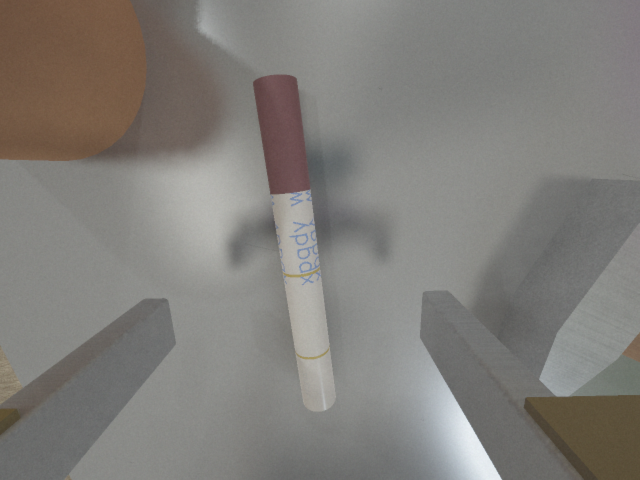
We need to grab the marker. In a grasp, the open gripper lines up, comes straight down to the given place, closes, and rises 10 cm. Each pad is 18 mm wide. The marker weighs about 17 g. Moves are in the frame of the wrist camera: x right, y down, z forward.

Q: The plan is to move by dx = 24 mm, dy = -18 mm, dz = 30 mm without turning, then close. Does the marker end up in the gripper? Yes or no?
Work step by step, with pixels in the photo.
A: Open fingertips: (264, 258) and (450, 253)
Their height above the table: 5 mm
Way in: clear.
The fingers overlap it by 11 mm from their tips.
Width at the pads: 15 mm
Once gripped, the pads press on it head-on.
Weight: about 17 g
Center of mass: (300, 261), 1 mm horizontally from the middle of where it's gripped
The pads can hold that.
Answer: Yes

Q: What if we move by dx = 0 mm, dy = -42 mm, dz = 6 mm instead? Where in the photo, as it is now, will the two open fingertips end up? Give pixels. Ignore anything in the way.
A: (183, 198) and (413, 190)

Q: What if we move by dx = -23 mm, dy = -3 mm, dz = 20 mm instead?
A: (143, 298) and (345, 292)

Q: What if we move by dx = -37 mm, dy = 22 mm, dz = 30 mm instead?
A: (123, 350) and (309, 346)
